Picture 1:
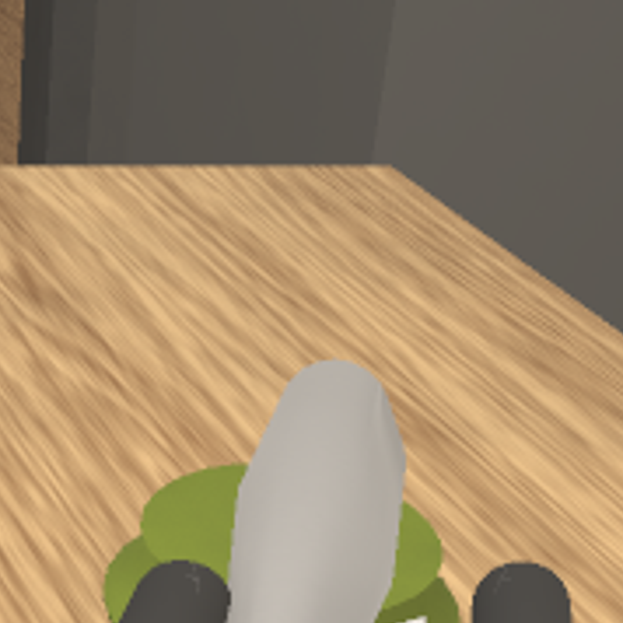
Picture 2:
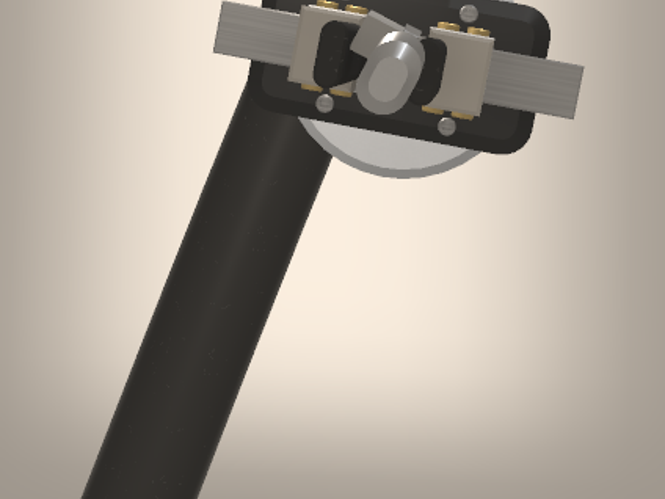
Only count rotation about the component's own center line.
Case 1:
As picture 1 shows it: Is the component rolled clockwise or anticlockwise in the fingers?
anticlockwise

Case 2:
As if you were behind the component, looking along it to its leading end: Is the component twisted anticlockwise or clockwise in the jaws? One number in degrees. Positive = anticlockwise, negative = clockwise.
17.7

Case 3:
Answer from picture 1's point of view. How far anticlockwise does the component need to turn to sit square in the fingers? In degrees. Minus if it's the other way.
-17.7
